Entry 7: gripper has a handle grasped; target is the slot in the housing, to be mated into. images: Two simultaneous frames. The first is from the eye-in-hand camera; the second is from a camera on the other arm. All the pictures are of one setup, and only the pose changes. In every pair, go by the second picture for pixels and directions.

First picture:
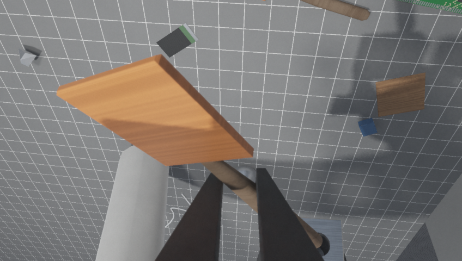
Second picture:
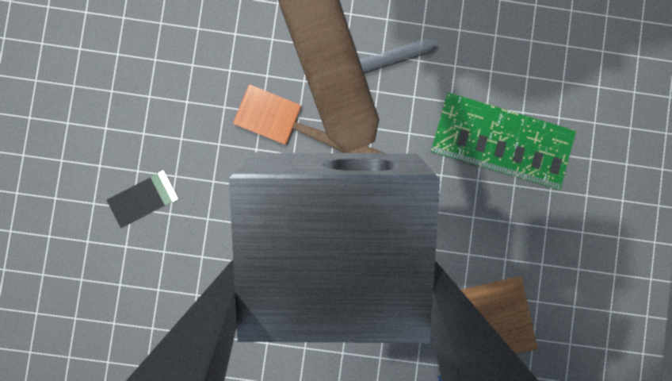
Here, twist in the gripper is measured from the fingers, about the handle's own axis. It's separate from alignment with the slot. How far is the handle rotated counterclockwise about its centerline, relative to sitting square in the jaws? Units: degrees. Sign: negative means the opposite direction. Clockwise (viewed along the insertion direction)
-8

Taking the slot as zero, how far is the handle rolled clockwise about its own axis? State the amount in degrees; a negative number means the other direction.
2

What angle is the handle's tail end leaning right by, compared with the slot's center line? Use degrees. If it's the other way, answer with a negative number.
-20

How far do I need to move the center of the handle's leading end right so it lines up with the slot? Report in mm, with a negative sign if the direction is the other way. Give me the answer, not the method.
0.3

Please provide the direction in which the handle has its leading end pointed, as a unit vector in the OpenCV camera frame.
[0.34, 0.91, 0.23]

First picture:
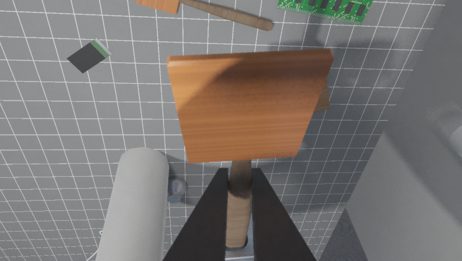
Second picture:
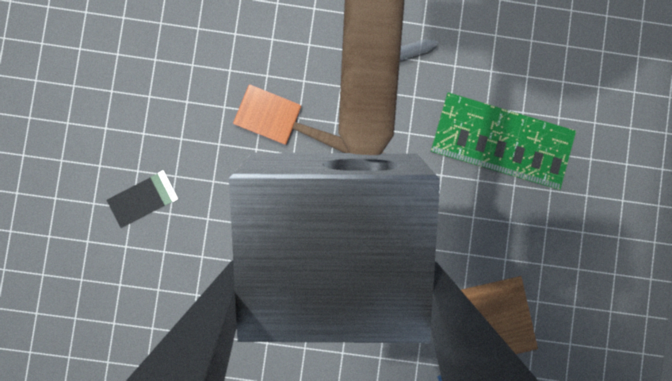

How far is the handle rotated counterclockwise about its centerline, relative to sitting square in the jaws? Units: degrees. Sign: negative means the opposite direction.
5

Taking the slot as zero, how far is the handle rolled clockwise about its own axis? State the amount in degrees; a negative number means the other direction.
0

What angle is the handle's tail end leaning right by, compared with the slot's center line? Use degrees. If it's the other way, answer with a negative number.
2

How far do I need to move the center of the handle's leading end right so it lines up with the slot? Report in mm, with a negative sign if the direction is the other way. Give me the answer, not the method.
-0.8

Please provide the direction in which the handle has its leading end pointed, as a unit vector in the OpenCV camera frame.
[-0.05, 0.96, 0.26]

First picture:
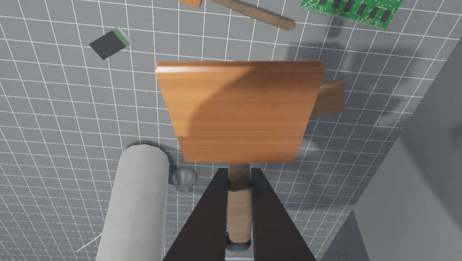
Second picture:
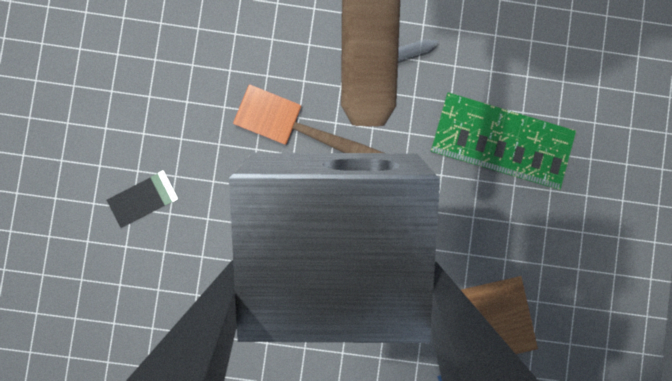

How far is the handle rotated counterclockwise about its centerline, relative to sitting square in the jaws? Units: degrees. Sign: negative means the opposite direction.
0

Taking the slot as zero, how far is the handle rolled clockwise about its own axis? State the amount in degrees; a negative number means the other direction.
0

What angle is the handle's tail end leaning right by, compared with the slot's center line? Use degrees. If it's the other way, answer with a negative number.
0

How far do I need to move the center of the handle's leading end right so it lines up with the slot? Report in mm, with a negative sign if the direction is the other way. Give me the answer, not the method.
-1.4

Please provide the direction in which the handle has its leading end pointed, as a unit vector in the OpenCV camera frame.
[-0.01, 0.97, 0.26]

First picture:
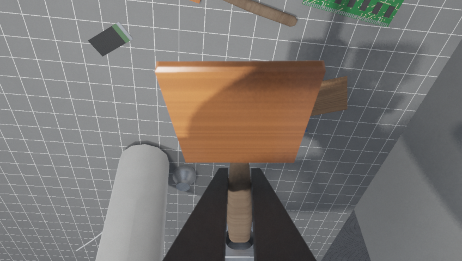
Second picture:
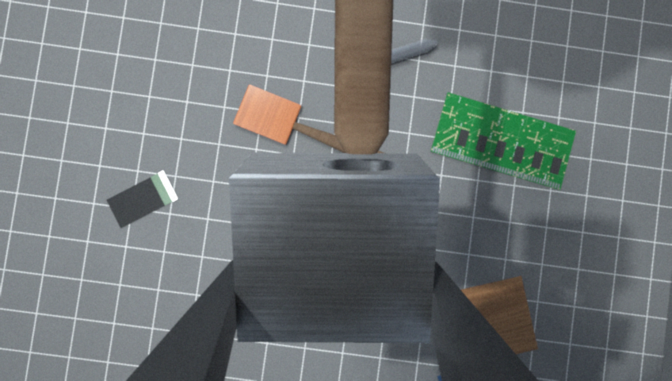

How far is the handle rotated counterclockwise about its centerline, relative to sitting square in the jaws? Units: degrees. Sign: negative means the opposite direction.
0

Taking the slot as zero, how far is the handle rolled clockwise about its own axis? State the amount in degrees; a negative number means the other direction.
0

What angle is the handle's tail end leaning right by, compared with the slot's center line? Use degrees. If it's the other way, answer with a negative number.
0

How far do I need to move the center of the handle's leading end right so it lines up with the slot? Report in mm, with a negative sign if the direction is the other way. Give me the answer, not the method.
0.0

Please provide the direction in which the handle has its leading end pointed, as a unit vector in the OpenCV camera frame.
[-0.01, 0.97, 0.26]
